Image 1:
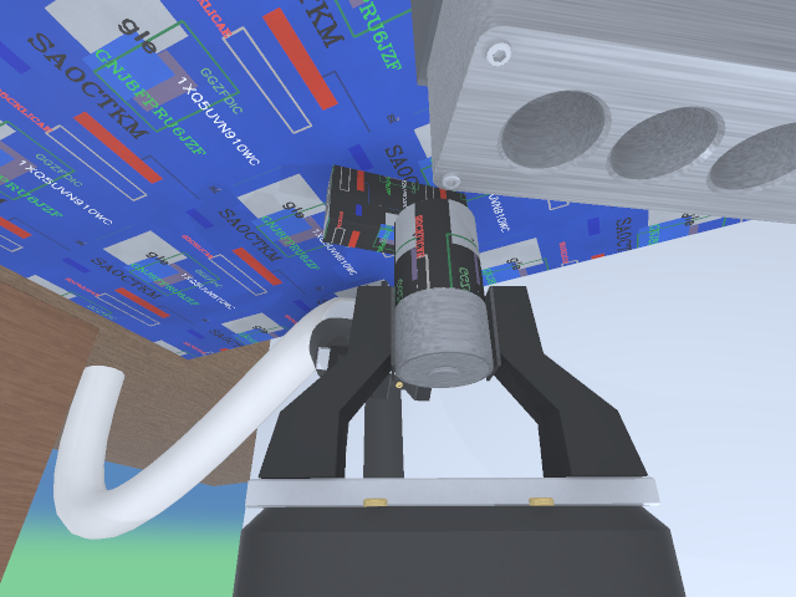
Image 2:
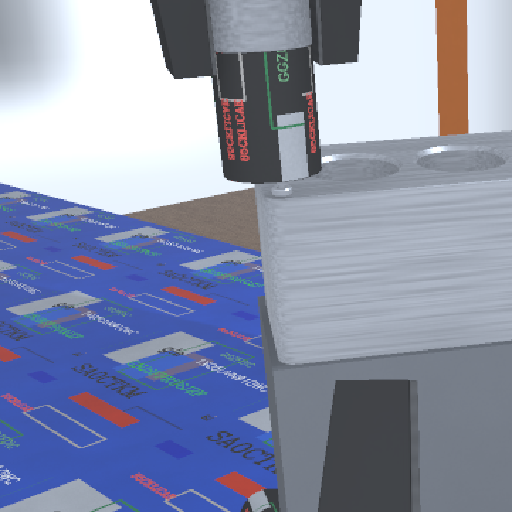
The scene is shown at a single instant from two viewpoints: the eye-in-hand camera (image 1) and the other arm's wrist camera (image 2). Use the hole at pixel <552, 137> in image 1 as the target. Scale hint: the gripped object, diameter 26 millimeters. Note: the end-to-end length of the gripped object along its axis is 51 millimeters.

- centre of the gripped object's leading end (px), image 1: (434, 225)
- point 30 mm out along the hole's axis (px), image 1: (572, 226)
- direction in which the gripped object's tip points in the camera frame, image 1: [-0.01, -0.86, 0.51]
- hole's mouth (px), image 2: (353, 166)
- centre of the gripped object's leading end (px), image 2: (272, 172)
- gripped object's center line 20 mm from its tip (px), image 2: (265, 94)
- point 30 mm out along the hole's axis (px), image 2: (348, 63)
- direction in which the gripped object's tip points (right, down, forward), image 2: [0.05, 0.90, 0.44]
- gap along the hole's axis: 9.3 mm
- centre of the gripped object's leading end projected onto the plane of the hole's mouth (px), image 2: (275, 206)
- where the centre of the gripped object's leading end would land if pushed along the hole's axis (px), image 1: (433, 202)

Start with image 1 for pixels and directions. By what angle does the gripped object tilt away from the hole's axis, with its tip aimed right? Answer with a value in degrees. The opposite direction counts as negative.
-1.2

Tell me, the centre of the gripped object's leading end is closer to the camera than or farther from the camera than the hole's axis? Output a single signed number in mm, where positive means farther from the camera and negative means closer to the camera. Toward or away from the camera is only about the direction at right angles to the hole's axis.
19.0

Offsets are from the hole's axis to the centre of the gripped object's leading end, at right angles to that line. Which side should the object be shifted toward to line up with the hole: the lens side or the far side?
the lens side

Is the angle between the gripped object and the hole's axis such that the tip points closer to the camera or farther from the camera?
farther

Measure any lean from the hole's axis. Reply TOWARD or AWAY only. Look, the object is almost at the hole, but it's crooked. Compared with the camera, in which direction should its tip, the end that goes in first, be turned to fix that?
TOWARD
